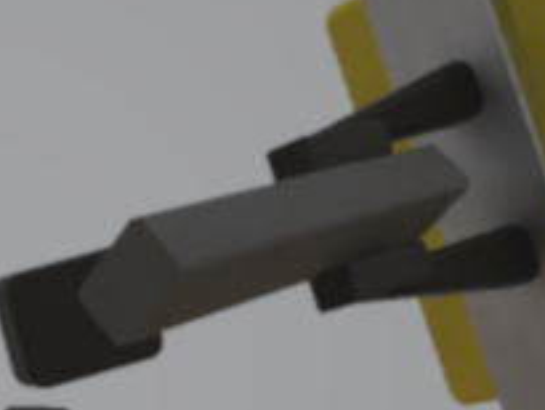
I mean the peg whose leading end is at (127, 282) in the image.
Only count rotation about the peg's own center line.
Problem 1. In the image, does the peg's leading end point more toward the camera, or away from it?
toward

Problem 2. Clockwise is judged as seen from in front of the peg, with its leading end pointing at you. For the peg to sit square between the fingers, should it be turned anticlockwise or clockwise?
clockwise

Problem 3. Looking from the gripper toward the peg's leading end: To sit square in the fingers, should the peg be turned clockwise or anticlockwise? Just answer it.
anticlockwise
